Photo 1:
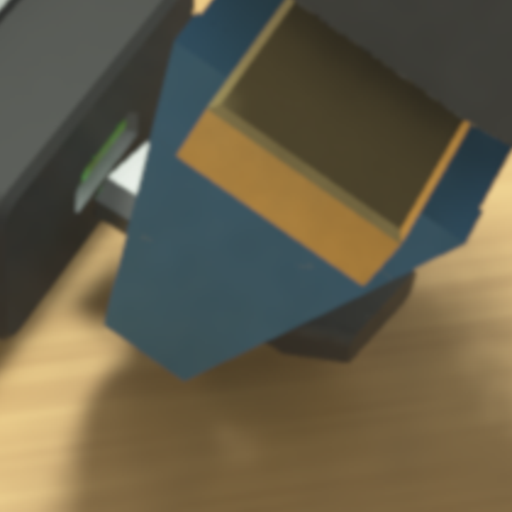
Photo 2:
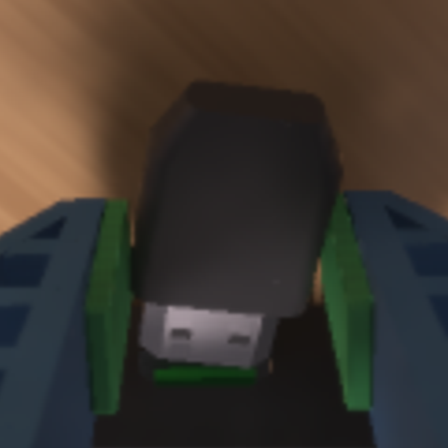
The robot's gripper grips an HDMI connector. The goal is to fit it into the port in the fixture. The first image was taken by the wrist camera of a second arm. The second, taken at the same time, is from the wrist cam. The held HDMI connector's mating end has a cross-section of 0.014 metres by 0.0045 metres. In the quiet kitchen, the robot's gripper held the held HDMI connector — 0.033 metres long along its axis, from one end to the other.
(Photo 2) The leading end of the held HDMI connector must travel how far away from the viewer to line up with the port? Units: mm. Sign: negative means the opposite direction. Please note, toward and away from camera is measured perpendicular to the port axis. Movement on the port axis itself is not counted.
0

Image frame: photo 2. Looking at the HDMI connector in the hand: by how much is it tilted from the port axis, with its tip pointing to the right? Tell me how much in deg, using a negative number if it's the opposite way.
-11

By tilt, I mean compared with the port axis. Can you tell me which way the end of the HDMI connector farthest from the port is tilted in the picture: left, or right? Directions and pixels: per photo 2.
Right

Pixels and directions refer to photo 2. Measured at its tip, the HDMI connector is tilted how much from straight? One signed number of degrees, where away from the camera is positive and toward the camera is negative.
-3°

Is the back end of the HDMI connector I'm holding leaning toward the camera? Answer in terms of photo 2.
No.
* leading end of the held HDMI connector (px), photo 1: [133, 165]
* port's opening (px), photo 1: [108, 156]
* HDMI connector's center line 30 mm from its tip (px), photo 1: [358, 303]
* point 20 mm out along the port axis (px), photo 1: [272, 218]
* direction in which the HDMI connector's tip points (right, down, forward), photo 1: [-0.79, -0.51, 0.33]
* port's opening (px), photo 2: [204, 368]
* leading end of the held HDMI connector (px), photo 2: [203, 349]
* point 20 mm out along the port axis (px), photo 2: [197, 236]
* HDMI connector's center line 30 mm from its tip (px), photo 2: [250, 126]
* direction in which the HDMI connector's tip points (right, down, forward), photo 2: [-0.12, 0.81, 0.58]
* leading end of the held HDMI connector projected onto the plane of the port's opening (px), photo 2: [204, 368]
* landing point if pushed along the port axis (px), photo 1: [108, 156]
